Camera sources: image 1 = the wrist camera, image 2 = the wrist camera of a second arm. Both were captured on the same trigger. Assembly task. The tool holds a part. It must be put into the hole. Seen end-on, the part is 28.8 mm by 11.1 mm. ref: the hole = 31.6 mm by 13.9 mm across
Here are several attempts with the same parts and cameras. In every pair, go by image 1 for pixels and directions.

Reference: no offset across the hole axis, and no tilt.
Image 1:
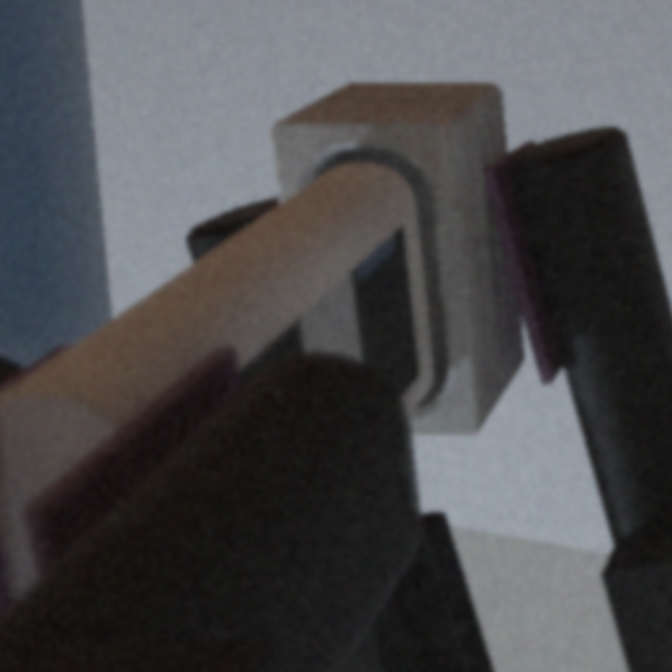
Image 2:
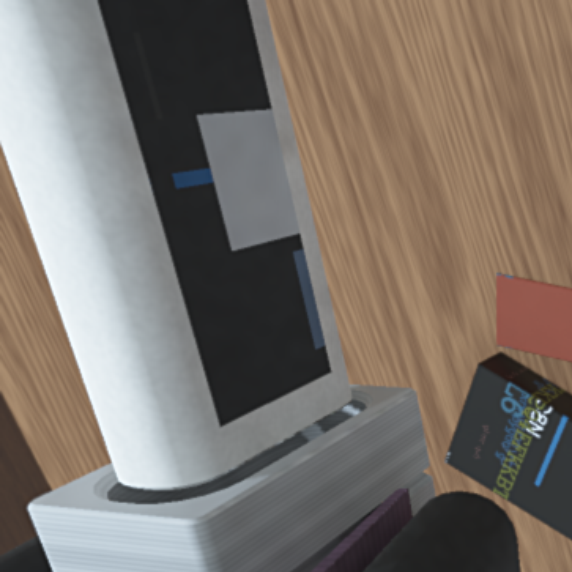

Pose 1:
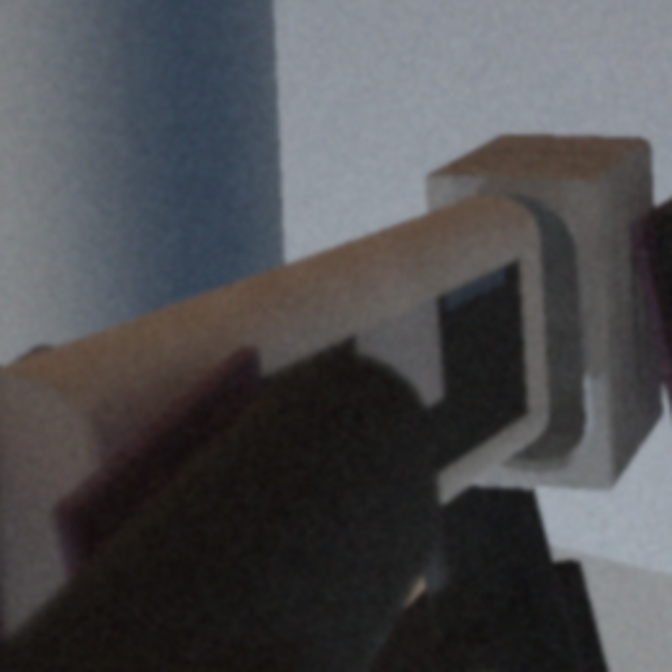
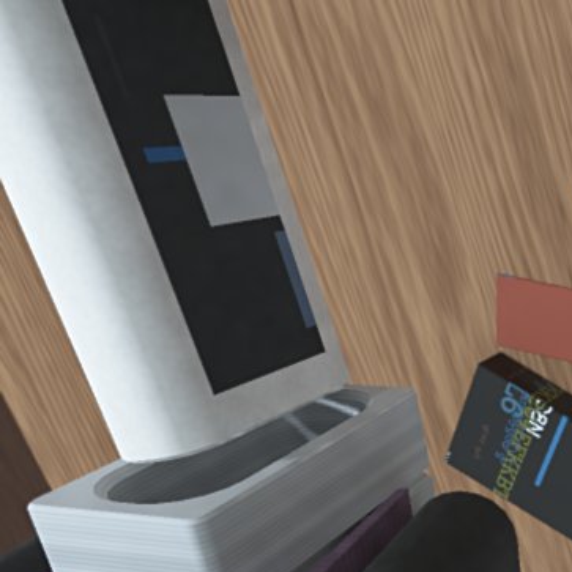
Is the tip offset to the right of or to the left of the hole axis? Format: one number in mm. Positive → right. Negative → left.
-1.5
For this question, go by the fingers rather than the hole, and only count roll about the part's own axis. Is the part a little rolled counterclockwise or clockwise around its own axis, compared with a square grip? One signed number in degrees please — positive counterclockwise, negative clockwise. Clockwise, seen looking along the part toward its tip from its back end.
-1
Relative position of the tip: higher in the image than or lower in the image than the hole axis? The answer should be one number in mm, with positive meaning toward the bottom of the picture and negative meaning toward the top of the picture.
-2.4
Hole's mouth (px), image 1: (520, 337)

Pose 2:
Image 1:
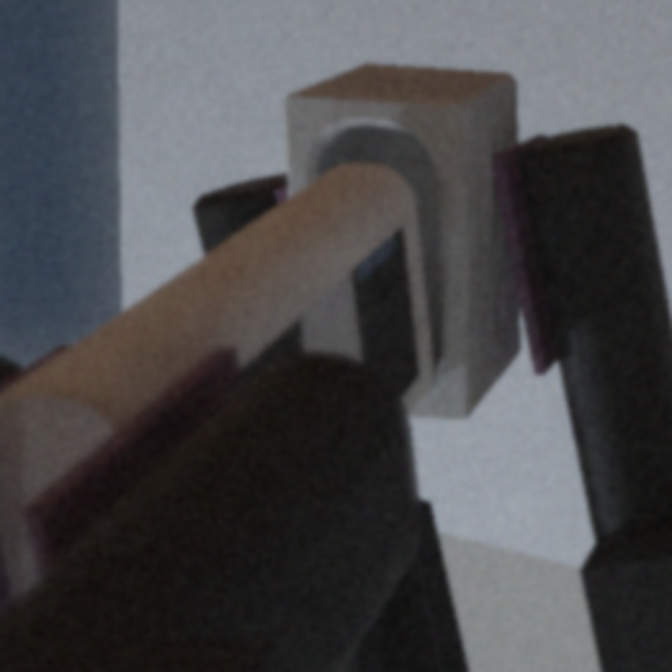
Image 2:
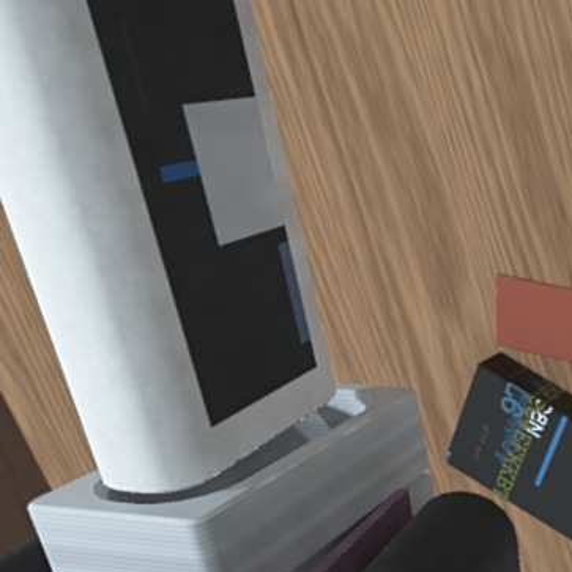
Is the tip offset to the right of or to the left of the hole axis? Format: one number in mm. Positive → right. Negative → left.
0.2
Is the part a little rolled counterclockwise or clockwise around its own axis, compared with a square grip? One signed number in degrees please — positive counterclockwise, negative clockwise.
0
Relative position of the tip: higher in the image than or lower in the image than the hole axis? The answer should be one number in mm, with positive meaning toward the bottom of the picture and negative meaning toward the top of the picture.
2.3
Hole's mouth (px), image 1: (378, 263)
